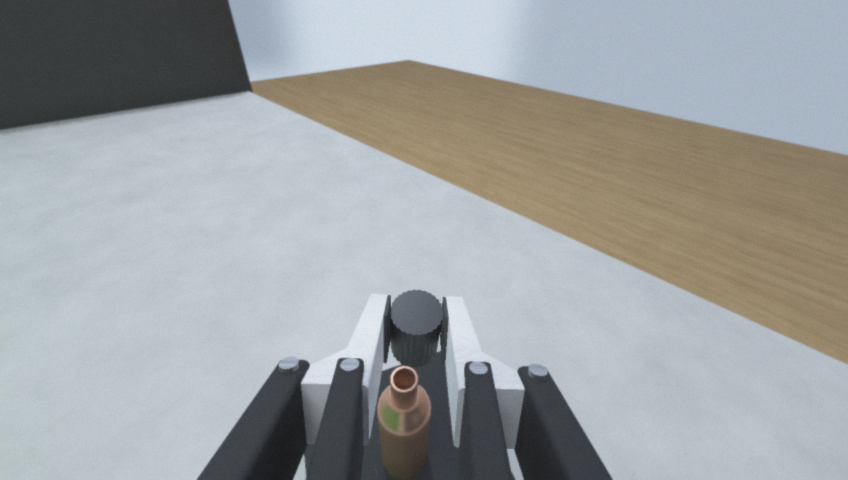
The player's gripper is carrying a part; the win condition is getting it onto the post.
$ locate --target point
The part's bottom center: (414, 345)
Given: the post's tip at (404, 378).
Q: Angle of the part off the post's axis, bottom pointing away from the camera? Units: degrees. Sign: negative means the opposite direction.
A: 5
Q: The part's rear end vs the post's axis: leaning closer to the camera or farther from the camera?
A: closer
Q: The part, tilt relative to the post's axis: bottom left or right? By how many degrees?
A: left, 1°
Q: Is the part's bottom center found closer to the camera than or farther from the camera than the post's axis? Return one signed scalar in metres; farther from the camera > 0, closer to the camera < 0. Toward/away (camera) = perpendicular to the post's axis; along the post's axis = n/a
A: -0.0025
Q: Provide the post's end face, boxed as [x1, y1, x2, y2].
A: [390, 365, 418, 392]
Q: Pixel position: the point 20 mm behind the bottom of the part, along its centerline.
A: (416, 318)
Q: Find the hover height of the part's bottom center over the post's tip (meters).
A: 0.0317 m
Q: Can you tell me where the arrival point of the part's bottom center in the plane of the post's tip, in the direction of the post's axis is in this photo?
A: (412, 383)
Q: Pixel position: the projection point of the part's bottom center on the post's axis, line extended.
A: (404, 339)
